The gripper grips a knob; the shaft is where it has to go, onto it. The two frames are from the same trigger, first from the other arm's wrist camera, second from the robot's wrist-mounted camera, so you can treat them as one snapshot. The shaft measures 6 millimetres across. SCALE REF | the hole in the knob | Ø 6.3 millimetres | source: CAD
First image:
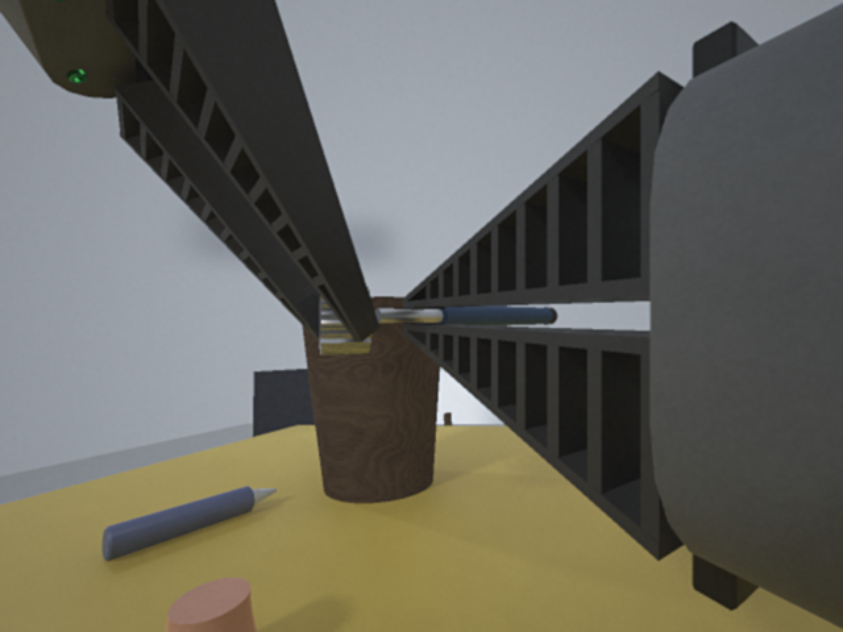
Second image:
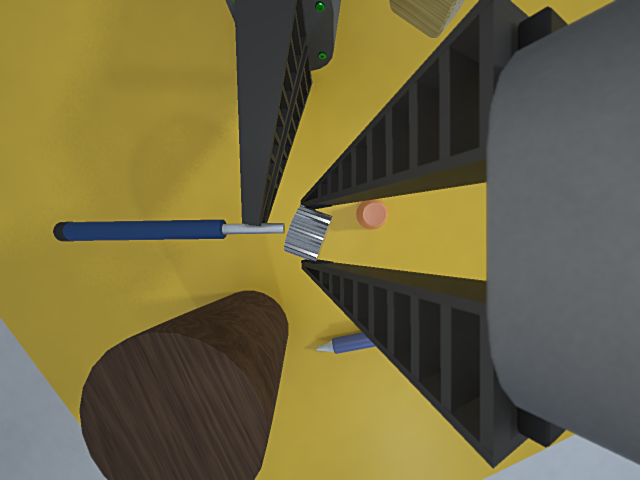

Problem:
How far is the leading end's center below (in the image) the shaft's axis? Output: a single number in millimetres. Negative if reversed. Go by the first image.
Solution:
2
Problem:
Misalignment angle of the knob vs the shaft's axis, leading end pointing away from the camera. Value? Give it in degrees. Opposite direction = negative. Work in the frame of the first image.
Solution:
-21
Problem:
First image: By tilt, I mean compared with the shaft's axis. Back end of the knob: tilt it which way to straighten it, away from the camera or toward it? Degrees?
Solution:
Toward the camera, 21°
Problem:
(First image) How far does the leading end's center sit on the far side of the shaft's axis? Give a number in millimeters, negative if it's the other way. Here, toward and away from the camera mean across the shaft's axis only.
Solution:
0
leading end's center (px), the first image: [366, 319]
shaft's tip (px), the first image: [377, 315]
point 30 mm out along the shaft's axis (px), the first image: [307, 315]
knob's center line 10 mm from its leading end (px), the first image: [342, 319]
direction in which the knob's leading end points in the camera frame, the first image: [0.95, 0.00, 0.30]
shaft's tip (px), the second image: [284, 228]
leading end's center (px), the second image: [293, 228]
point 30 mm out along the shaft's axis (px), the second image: [337, 227]
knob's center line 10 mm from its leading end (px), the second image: [310, 234]
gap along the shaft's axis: 5 mm
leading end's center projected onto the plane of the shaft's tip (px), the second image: [284, 228]
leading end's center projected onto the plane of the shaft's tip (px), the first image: [377, 319]
